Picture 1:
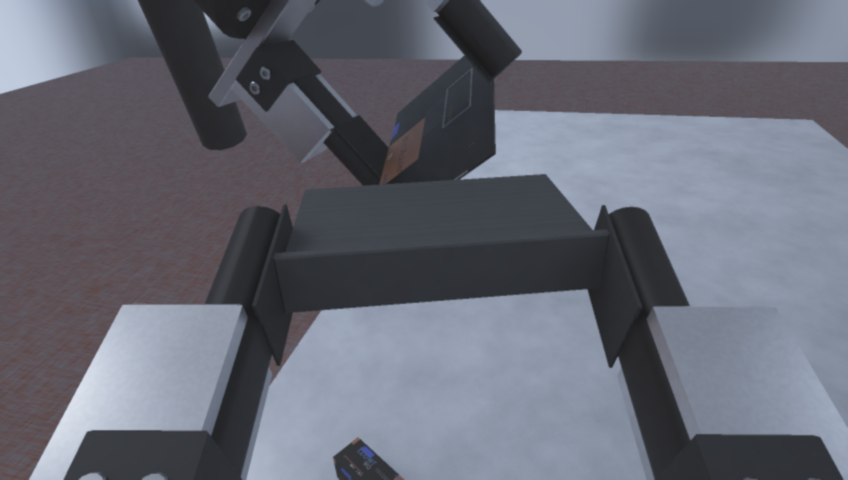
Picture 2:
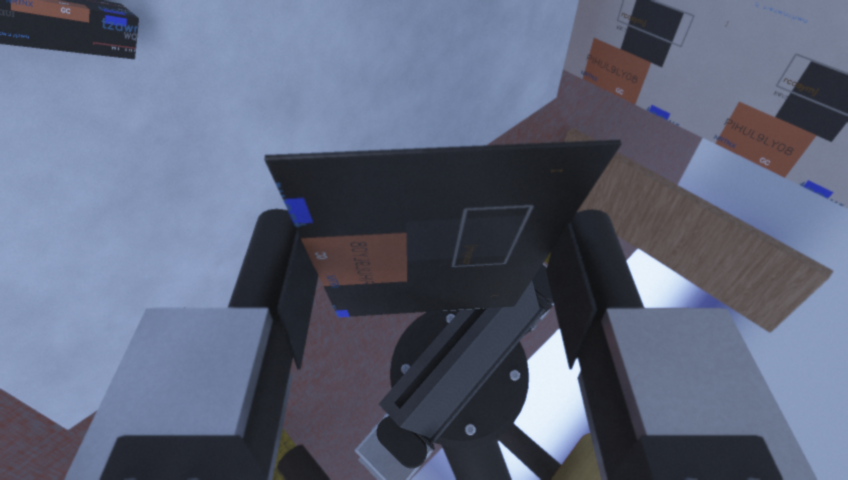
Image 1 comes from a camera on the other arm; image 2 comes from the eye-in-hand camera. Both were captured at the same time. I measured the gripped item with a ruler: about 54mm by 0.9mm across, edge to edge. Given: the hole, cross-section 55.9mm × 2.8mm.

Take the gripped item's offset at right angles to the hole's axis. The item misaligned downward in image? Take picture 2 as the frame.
No
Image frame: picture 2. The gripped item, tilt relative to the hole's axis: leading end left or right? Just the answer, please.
Left
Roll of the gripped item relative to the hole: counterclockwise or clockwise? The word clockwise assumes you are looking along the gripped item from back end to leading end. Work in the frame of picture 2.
Clockwise
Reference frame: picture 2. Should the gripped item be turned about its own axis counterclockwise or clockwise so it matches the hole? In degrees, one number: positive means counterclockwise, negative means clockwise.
+42.2
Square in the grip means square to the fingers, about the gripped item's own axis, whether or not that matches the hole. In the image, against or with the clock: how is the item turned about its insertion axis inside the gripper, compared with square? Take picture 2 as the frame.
against the clock
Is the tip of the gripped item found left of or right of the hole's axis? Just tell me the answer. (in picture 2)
Left
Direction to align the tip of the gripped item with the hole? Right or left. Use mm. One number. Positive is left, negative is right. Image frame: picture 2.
-5.4
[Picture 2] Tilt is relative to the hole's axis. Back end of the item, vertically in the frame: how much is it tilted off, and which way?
2.5°, down
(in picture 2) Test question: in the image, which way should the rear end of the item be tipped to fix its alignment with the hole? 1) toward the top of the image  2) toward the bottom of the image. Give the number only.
1
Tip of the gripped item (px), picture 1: (423, 203)
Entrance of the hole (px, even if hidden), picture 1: (427, 199)
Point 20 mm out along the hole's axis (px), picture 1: (421, 173)
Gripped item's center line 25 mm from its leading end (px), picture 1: (430, 156)
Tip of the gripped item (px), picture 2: (426, 310)
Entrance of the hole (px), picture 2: (455, 338)
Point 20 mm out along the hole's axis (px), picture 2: (439, 320)
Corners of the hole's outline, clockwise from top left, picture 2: (507, 272), (514, 276), (399, 409), (394, 402)
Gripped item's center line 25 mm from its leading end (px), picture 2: (430, 283)
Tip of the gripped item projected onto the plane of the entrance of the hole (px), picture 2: (438, 324)
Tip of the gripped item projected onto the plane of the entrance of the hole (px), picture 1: (428, 224)
